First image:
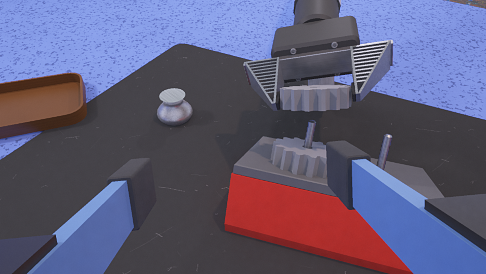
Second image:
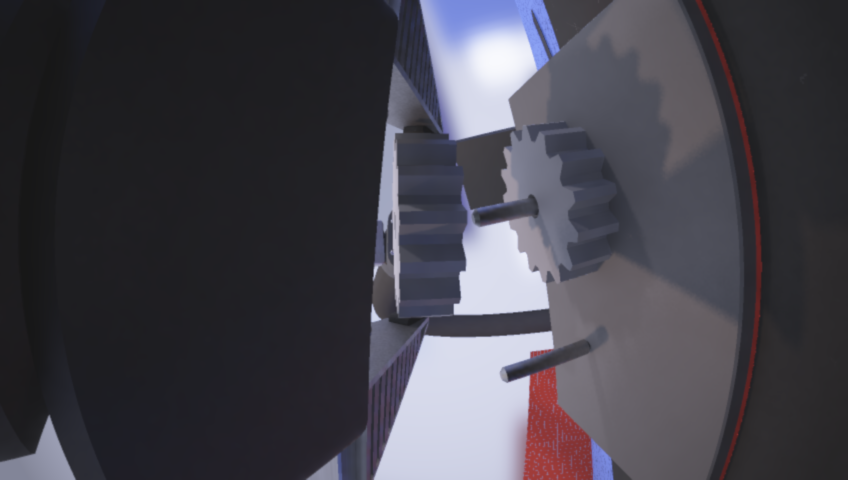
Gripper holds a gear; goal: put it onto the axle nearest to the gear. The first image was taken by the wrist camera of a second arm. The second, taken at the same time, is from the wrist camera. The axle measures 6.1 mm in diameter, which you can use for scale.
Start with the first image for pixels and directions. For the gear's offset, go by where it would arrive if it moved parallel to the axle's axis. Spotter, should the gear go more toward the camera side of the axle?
Yes

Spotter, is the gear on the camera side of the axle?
No

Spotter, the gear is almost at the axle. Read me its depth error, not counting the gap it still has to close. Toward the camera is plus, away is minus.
-4.7 mm

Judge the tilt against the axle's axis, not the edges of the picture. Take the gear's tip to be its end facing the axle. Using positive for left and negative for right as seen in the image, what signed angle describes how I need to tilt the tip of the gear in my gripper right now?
11°

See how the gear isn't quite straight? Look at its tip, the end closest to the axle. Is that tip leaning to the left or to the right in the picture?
Right
